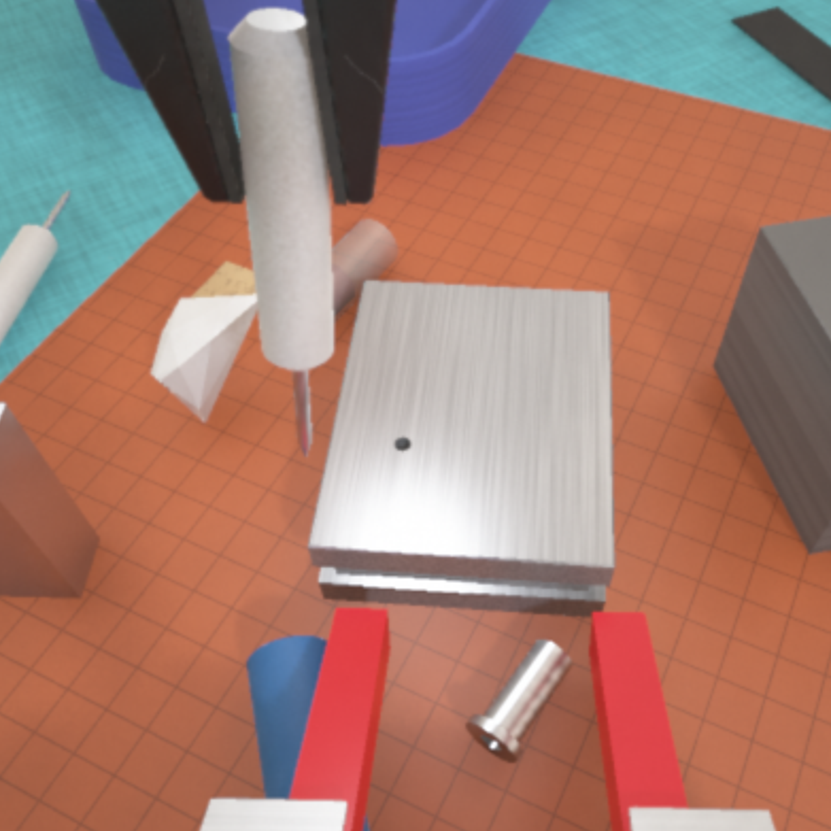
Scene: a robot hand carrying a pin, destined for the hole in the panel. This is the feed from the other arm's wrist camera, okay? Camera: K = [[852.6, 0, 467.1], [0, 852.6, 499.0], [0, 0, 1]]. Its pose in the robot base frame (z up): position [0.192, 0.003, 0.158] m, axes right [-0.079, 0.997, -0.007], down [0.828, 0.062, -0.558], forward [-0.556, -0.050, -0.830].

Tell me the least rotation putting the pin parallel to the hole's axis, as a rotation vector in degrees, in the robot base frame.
[5, 9, 0]
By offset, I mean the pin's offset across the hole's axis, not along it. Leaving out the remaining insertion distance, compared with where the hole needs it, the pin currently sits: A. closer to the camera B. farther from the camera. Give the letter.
A
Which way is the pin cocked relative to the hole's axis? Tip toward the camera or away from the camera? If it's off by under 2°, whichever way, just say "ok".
Toward
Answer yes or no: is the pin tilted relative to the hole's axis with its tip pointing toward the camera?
Yes
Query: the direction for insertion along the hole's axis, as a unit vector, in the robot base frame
[0.00, 0.00, -1.00]
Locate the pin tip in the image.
[305, 456]
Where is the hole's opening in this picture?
[402, 444]
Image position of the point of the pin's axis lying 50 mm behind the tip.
[285, 161]
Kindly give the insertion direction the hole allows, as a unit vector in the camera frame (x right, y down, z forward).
[0.01, 0.56, 0.83]
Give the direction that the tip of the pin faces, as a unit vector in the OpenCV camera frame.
[-0.09, 0.67, 0.74]
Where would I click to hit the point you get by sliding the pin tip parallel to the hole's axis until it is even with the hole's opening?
[331, 549]
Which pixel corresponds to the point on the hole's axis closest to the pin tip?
[391, 342]
